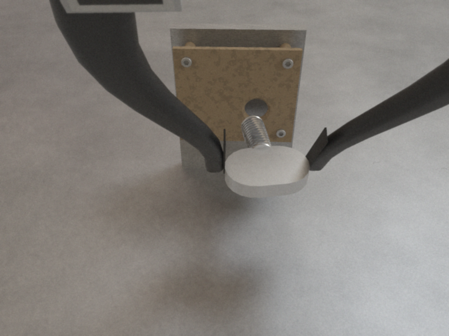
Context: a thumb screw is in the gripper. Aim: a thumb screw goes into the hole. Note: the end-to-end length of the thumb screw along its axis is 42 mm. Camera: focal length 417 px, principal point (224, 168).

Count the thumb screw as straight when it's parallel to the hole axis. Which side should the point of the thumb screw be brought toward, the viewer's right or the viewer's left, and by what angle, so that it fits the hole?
The viewer's right, 10°
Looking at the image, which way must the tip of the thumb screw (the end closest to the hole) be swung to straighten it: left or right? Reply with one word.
right
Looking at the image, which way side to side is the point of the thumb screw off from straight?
Left
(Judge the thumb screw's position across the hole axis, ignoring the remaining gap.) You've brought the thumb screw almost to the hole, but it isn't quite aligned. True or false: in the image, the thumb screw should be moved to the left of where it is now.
False
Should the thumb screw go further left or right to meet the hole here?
right
